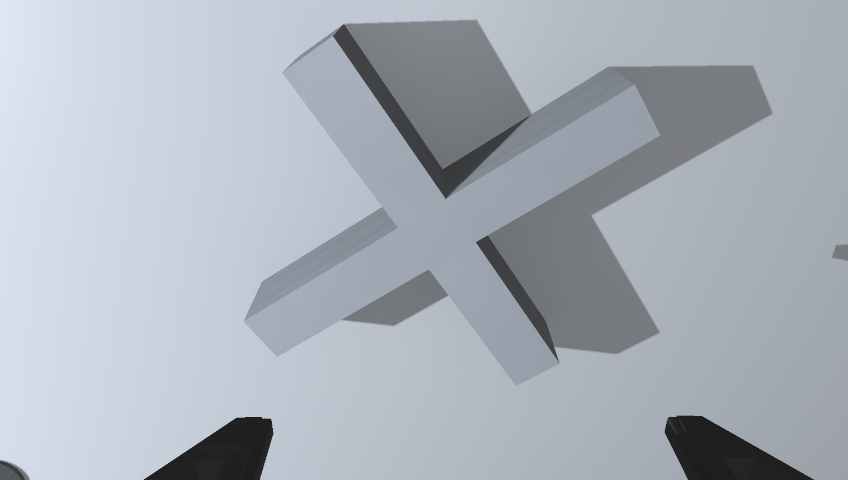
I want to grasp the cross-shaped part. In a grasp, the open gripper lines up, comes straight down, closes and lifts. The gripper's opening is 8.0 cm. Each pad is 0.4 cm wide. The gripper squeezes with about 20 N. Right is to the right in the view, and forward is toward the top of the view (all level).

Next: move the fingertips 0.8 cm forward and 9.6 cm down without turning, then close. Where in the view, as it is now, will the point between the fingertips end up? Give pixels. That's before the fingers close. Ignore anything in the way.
[449, 205]

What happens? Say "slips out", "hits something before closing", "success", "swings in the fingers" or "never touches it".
success

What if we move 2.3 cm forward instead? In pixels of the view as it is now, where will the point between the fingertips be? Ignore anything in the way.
[473, 329]

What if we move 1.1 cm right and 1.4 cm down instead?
[511, 378]
